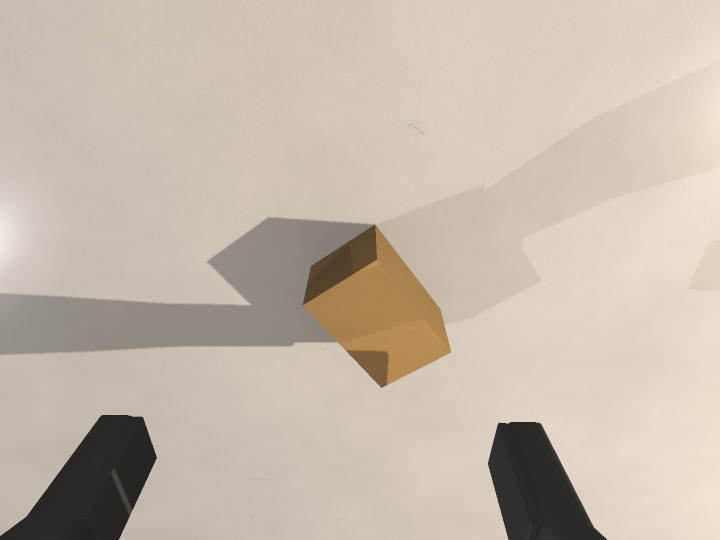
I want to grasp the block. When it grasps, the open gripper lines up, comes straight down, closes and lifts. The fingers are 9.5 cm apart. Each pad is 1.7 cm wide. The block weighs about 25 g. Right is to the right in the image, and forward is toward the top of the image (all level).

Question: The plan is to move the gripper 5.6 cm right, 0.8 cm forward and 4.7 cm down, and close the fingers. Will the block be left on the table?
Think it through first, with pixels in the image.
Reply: Open fingertips: (356, 313) and (619, 317)
Their height above the table: 0.4 cm
Way in: a finger hits the block at (349, 353).
Answer: Yes

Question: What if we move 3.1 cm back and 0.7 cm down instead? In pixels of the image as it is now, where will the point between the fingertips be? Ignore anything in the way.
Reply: (327, 484)

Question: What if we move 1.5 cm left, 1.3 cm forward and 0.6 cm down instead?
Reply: (266, 389)

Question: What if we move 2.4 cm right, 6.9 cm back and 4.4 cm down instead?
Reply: (392, 460)
